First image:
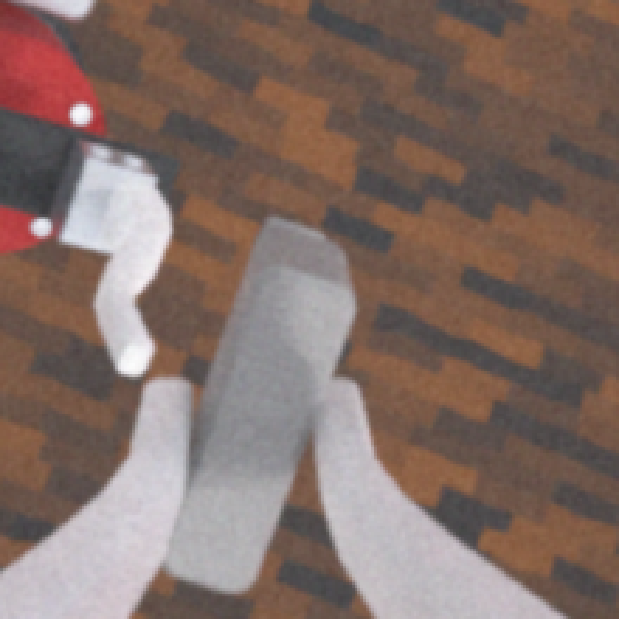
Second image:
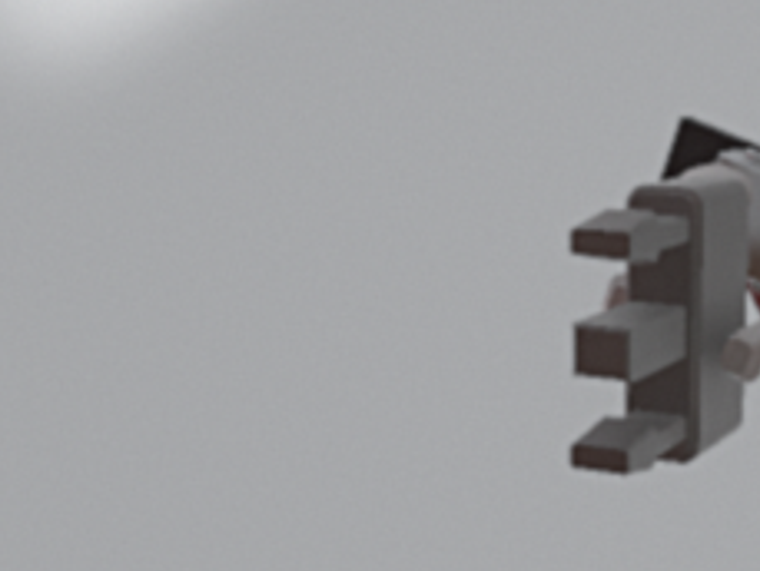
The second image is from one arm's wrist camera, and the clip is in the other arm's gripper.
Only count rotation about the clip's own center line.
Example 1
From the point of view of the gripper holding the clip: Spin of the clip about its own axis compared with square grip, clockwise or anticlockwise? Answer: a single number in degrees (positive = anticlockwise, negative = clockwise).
-19
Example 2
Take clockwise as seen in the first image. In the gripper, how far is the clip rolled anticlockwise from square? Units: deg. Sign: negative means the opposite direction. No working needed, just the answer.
-19
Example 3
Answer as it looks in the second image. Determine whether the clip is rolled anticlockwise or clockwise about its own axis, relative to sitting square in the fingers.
anticlockwise
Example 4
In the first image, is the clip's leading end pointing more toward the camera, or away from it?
away
